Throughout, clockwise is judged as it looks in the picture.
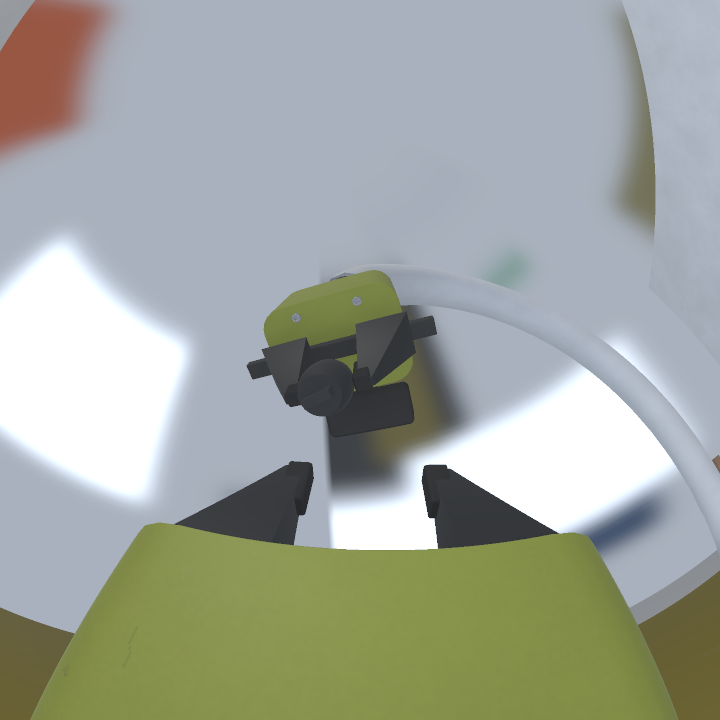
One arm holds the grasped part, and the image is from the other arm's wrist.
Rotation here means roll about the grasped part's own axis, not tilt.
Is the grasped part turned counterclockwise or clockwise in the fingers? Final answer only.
counterclockwise
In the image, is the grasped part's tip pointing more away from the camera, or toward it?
toward
